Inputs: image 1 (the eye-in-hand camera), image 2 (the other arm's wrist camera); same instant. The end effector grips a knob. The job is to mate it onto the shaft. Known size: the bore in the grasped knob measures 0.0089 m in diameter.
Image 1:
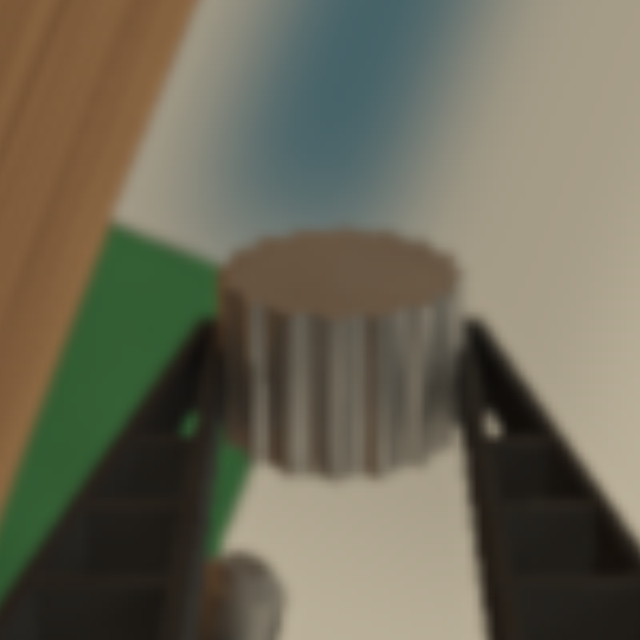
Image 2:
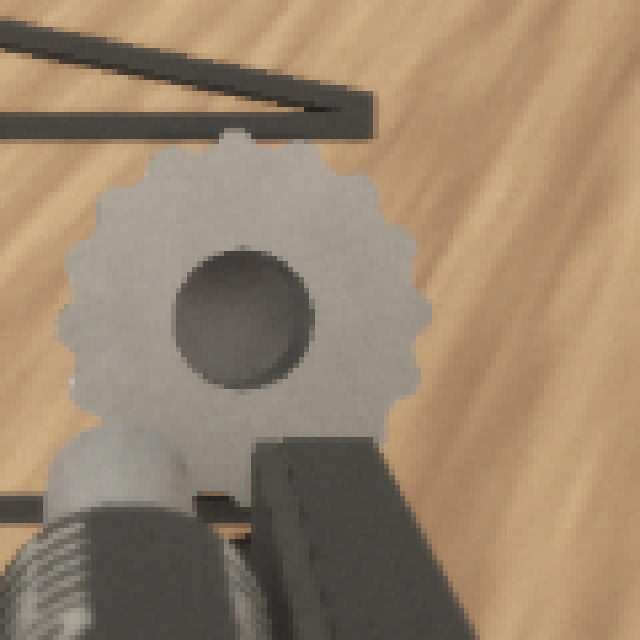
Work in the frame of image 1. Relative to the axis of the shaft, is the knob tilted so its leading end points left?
No
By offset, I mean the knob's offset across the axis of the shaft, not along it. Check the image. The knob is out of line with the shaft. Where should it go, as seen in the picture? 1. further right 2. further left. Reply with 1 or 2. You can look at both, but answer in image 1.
2
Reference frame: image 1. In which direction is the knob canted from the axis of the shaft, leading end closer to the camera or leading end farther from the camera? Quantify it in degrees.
Farther, 1 degree
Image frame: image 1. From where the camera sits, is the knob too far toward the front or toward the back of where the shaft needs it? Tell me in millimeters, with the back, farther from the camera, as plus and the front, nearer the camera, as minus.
+9 mm
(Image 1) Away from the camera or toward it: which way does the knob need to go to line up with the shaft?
toward
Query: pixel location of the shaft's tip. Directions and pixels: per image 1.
[245, 564]
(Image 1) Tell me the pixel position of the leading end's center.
[340, 425]
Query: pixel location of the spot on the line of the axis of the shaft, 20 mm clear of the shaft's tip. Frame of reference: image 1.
[292, 386]
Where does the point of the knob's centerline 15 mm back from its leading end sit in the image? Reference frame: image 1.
[341, 285]
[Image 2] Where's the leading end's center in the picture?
[243, 320]
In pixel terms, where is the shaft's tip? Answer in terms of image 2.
[117, 482]
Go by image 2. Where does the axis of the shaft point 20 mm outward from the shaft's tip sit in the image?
[110, 386]
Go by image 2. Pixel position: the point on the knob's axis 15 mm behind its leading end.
[229, 316]
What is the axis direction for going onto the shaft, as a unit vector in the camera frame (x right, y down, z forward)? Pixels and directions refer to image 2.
[0.00, 0.30, -0.96]
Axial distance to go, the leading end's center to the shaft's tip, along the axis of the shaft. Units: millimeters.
13 mm
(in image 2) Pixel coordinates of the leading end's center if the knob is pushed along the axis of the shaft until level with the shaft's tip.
[257, 378]
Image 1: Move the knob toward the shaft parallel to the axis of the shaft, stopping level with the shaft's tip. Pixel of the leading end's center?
[310, 536]
